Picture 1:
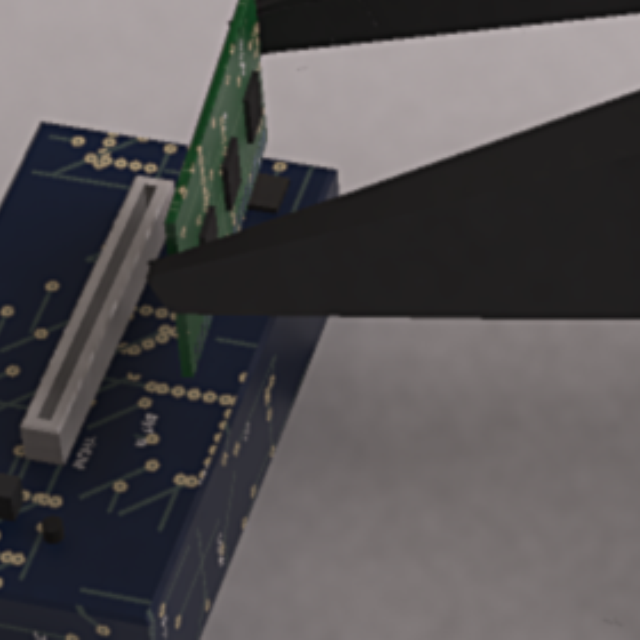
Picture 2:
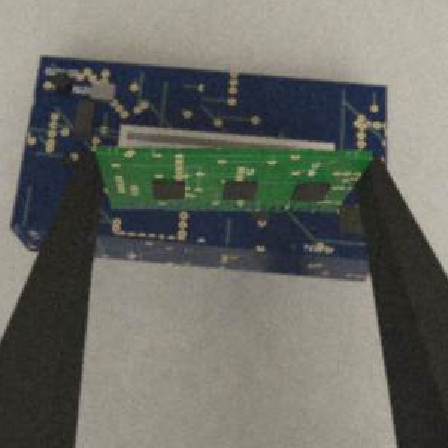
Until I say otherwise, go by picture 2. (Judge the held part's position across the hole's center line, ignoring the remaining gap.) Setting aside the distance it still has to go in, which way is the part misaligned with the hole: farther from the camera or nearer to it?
Nearer
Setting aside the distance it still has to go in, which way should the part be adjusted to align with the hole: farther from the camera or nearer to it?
Farther
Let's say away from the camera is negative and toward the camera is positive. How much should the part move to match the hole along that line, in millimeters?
-20.7 mm
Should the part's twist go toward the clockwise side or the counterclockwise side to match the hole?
clockwise
